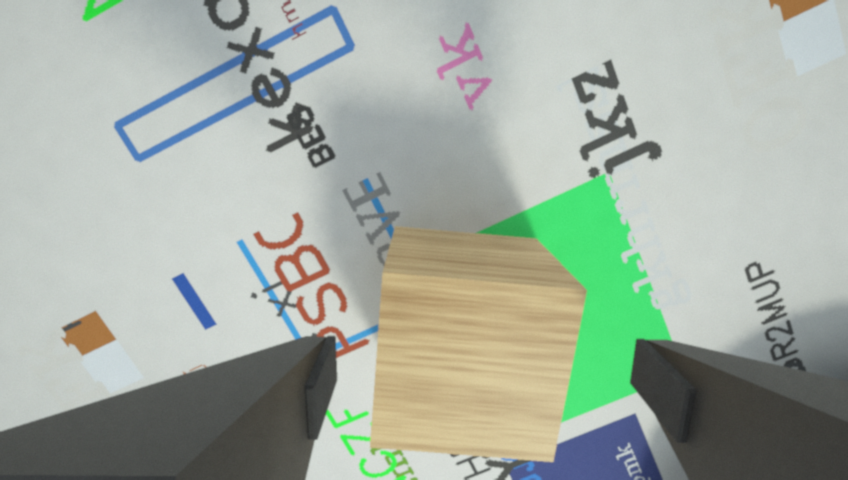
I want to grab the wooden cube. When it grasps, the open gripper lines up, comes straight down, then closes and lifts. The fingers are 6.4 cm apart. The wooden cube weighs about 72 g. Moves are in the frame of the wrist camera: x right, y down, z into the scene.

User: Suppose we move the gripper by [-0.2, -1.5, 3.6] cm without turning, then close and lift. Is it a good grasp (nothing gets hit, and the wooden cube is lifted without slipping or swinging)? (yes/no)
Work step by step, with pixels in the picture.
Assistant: Open fingertips: [352, 275] and [567, 277]
Their height above the table: 2.4 cm
Way in: clear.
The fingers overlap it by 2.5 cm from their tips.
Width at the pads: 4.9 cm
Once gripped, the pads press on it head-on.
Weight: about 72 g
Center of mass: [464, 329], 1.7 cm horizontally from the middle of where it's gripped
The pads can hold that.
Answer: yes

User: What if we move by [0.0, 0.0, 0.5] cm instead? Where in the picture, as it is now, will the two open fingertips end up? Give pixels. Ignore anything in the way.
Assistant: [341, 351] and [621, 354]

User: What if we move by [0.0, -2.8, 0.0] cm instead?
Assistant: [337, 229] and [631, 232]
